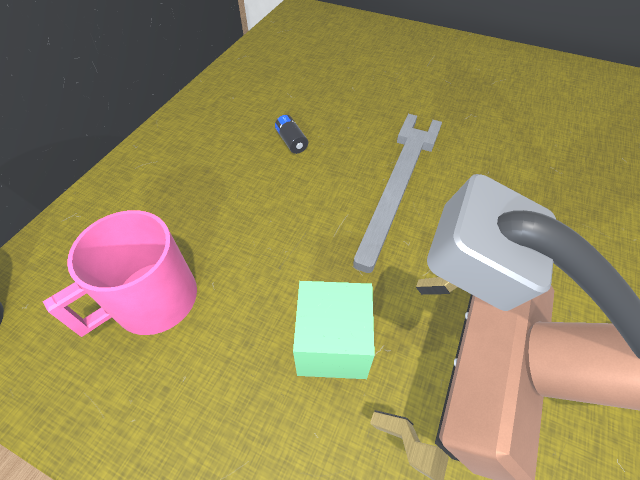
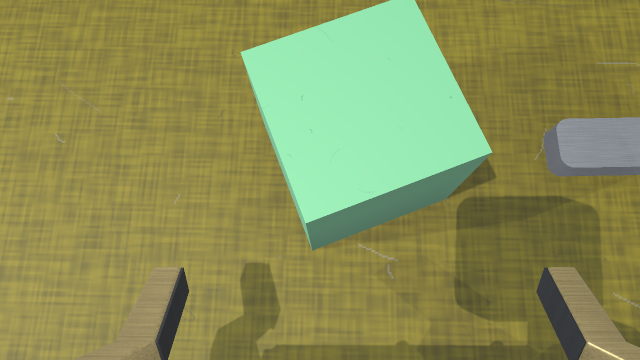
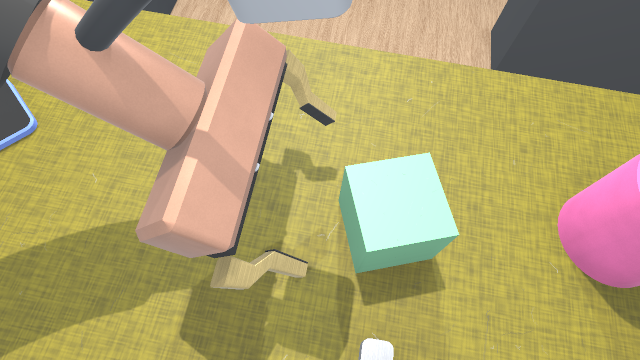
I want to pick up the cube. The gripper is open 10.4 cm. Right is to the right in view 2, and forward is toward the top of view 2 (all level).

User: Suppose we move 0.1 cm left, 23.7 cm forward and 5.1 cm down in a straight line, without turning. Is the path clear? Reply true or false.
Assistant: false
